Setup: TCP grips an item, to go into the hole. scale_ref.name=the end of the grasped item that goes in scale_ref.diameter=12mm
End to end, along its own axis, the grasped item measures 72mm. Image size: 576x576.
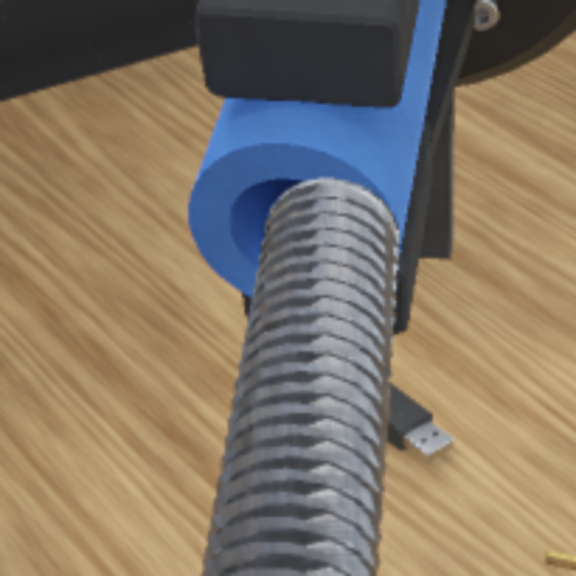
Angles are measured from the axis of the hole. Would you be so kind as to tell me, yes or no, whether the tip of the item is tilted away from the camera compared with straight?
Yes
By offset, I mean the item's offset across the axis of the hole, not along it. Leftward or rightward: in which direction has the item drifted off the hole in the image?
Rightward
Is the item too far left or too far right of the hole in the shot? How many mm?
Right, 3.3 mm
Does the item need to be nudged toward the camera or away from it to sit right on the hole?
Away from it
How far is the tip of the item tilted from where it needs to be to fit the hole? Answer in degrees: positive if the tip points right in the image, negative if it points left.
-4°
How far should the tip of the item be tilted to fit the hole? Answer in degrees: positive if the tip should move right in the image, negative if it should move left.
+4°
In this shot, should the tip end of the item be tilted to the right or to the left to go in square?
It should be tilted to the right.
